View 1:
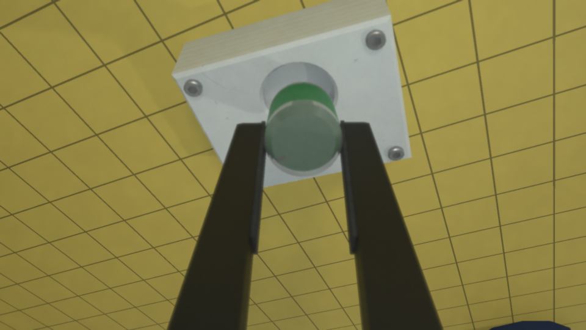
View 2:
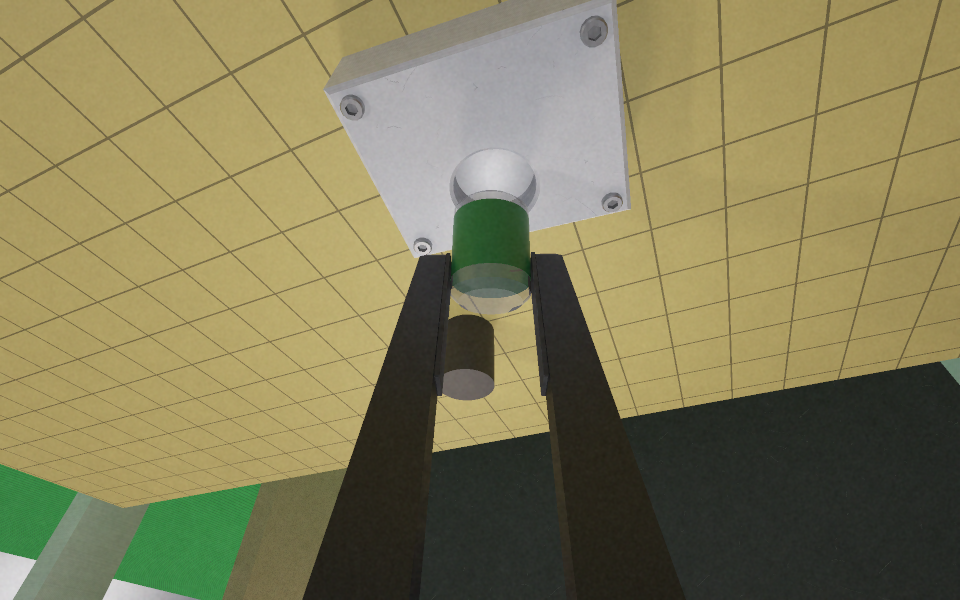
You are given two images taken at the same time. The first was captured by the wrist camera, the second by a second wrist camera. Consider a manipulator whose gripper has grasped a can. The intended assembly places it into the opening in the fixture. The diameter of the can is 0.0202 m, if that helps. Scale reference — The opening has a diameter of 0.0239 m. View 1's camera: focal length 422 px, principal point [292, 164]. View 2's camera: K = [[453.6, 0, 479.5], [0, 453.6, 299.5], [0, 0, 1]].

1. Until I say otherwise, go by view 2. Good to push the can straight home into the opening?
No. Swing the can's rear end 19° towards the camera, pivoting on its leading end. Then guide it straight in.
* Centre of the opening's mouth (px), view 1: [298, 97]
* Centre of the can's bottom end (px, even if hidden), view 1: [301, 112]
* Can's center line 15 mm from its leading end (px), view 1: [302, 127]
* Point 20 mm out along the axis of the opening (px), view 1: [298, 135]
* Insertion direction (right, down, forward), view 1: [0.01, -0.68, 0.73]
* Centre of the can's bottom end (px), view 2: [491, 208]
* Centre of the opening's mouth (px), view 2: [494, 189]
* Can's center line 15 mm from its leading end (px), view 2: [490, 256]
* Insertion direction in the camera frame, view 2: [0.01, -0.73, 0.68]
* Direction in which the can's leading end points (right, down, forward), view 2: [0.02, -0.92, 0.40]
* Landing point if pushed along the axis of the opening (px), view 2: [491, 190]
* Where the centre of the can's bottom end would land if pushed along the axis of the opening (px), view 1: [301, 96]
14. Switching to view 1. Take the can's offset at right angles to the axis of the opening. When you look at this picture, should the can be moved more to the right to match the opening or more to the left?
left
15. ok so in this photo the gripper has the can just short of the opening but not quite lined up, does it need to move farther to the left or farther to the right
farther to the left
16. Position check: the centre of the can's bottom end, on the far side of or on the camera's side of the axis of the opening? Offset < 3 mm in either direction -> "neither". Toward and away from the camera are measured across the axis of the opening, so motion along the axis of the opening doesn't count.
neither
